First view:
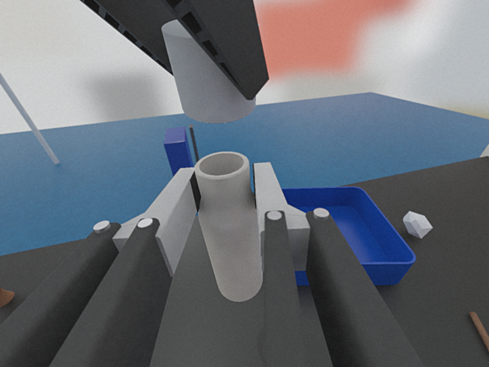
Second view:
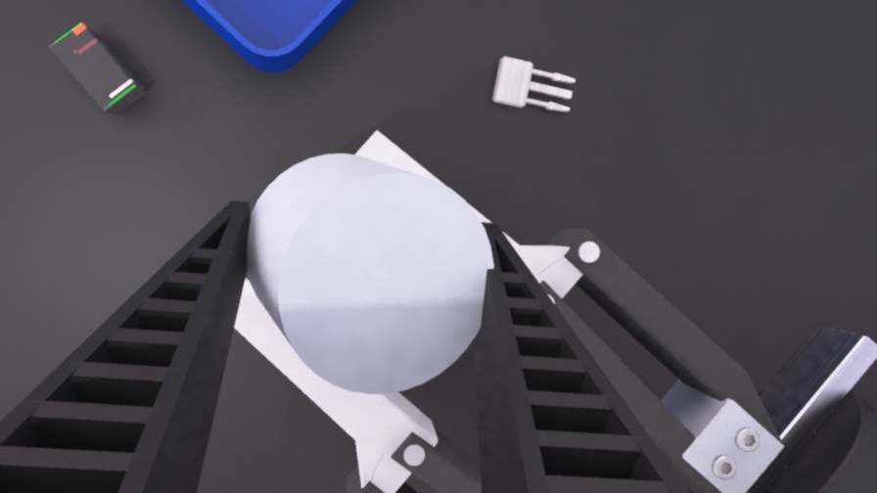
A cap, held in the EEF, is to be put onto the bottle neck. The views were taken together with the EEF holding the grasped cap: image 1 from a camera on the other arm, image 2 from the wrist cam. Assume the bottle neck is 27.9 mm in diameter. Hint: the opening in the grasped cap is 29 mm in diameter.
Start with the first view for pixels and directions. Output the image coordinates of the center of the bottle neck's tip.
[221, 163]
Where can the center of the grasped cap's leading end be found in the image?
[219, 103]
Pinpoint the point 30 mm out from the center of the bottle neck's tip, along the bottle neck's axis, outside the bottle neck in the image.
[211, 101]
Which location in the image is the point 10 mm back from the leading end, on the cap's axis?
[216, 79]
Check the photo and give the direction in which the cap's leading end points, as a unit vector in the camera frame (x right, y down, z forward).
[0.00, 0.65, 0.76]
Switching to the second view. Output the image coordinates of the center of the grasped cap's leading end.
[337, 246]
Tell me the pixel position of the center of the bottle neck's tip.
[330, 250]
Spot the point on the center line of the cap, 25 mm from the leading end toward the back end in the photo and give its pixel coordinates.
[386, 282]
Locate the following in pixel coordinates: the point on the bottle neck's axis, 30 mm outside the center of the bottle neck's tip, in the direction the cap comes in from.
[337, 268]
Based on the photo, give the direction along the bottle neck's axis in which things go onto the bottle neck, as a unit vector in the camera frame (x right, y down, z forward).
[-0.17, -0.09, 0.98]
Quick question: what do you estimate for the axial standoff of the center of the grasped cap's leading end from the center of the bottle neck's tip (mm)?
28.4 mm
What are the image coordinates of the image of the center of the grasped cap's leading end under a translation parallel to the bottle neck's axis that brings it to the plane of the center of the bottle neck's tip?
[331, 233]
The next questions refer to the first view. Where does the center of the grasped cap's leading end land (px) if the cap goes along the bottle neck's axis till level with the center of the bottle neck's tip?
[227, 160]
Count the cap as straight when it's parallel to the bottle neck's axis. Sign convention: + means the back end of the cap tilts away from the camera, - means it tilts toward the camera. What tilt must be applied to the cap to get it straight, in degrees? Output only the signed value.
+15
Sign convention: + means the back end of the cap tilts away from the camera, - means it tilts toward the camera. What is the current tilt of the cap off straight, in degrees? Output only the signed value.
-15
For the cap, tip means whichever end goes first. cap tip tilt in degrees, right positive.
-2
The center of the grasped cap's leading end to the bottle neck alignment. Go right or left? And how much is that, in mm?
Left, 3.1 mm
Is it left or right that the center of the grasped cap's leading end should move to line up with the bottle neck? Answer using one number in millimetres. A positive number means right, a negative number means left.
-3.1
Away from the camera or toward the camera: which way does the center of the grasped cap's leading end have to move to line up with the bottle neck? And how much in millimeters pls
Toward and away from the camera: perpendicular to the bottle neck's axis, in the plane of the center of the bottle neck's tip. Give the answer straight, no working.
Toward, 1.8 mm
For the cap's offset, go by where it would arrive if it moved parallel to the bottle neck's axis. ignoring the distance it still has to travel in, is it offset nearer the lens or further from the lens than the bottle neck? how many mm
further from the lens, 1.8 mm
